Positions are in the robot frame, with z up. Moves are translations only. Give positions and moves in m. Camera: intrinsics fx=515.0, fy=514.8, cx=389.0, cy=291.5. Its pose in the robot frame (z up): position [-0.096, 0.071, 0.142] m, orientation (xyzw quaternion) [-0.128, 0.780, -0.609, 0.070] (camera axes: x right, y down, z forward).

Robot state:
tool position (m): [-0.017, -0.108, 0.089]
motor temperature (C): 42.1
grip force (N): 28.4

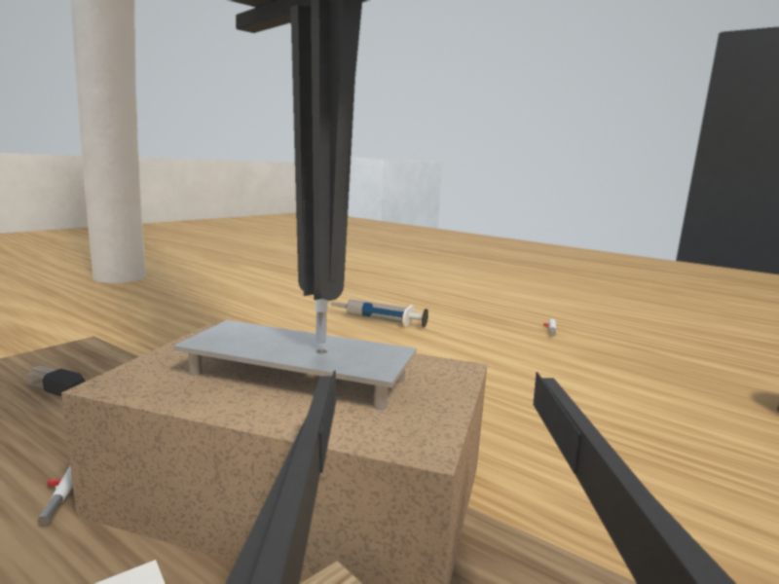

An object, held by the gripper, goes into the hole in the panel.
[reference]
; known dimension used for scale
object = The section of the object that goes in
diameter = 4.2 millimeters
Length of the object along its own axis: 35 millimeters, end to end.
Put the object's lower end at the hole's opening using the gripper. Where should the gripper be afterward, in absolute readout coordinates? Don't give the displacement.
[-0.018, -0.107, 0.085]

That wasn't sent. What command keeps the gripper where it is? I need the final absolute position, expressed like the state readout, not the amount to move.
[-0.017, -0.108, 0.089]
